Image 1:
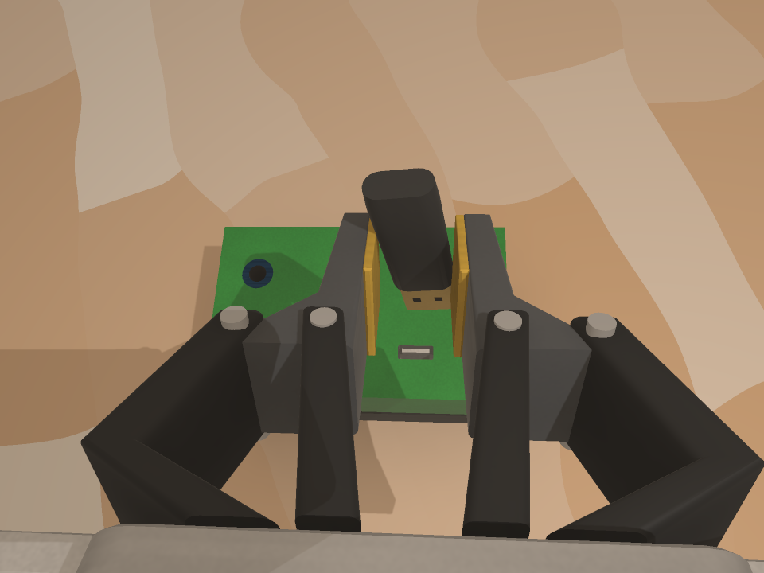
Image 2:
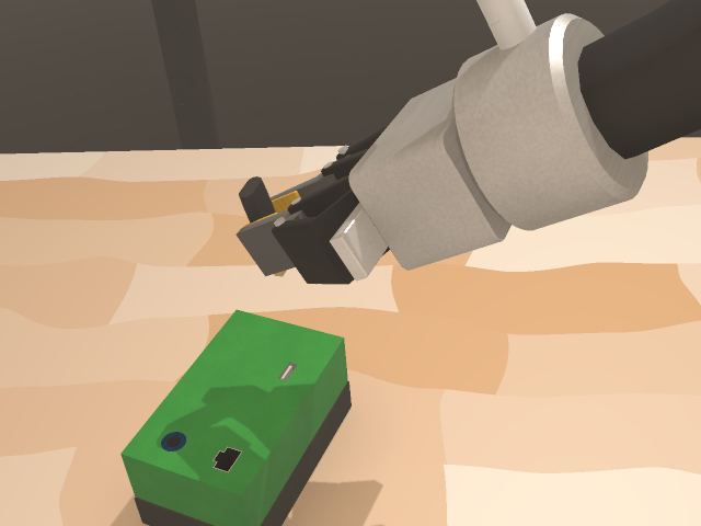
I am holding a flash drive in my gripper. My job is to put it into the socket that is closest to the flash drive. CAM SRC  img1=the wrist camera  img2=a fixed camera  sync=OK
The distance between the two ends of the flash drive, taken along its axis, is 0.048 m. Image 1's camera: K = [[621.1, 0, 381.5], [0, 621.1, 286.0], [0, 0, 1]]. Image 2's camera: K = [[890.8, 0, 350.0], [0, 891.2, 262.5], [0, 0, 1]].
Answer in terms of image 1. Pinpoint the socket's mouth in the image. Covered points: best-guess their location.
(415, 352)

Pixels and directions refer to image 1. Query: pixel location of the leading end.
(430, 302)

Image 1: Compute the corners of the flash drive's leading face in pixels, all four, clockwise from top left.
(407, 295), (454, 293), (454, 309), (407, 310)

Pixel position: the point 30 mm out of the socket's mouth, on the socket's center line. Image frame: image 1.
(413, 328)

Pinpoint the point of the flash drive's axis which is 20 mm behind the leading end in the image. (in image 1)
(419, 260)

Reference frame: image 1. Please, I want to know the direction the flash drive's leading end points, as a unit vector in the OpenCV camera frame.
[0.20, 0.49, 0.85]

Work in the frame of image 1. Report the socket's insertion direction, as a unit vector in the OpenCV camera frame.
[0.08, 0.35, 0.94]

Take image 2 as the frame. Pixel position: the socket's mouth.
(287, 371)

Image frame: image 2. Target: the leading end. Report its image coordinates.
(284, 267)

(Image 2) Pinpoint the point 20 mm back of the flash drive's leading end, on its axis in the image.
(270, 235)

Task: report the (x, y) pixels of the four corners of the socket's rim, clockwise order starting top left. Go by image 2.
(289, 362), (297, 364), (286, 381), (277, 378)

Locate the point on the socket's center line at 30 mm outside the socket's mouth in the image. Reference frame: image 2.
(281, 327)

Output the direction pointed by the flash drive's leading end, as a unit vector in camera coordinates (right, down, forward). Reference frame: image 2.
[0.26, 0.73, 0.64]

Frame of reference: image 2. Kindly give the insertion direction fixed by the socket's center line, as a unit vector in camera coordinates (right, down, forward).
[0.06, 0.79, 0.62]

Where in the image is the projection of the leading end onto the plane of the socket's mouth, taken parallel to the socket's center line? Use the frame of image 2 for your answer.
(297, 365)

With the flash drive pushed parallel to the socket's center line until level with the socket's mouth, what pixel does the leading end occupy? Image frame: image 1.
(431, 360)

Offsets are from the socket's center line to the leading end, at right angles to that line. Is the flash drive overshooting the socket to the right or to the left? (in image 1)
right

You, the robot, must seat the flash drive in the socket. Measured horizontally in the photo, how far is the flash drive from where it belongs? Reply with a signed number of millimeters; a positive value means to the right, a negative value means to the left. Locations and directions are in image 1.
+5 mm

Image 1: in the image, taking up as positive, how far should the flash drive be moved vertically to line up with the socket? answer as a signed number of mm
+3 mm

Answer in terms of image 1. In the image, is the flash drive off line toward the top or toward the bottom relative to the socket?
Toward the bottom

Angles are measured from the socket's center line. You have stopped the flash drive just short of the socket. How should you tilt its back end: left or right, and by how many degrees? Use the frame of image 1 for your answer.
Right, 7°

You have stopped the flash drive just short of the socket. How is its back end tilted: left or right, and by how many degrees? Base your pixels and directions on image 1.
Left, 7°

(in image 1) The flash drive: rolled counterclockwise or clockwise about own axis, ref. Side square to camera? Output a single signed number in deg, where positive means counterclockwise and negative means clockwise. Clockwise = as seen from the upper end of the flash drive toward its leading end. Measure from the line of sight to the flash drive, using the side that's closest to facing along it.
-15

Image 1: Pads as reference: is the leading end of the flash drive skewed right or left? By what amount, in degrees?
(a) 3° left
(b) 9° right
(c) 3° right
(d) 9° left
b

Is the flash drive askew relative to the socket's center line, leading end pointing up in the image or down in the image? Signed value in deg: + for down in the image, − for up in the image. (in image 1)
9

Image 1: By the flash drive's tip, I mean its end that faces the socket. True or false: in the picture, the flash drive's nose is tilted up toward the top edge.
False

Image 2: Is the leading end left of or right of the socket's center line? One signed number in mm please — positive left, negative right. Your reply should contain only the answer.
-5

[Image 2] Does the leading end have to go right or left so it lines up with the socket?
Left
